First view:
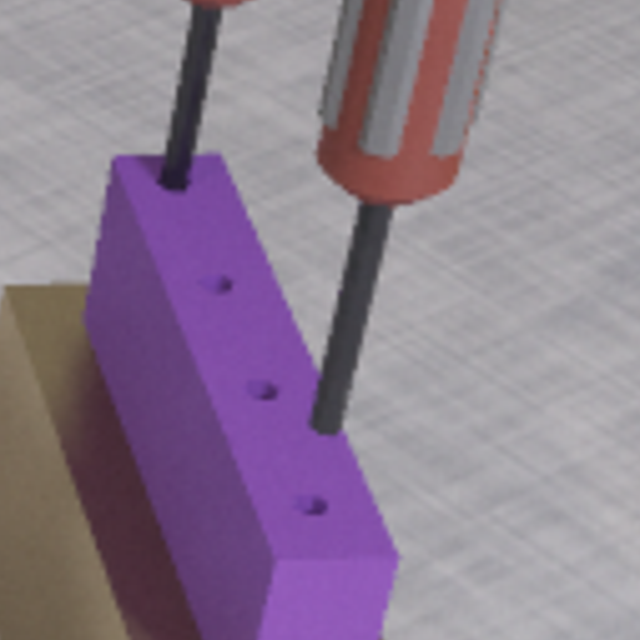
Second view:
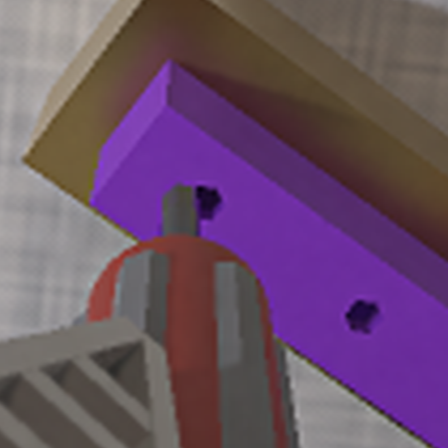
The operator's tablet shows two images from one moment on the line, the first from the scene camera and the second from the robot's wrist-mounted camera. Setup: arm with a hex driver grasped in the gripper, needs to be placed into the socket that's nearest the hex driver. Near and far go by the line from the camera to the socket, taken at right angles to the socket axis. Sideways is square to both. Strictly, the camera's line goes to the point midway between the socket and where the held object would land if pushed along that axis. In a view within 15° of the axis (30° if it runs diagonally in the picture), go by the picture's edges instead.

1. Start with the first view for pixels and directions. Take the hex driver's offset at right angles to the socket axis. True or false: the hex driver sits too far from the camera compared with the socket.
False

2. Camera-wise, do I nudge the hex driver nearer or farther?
farther
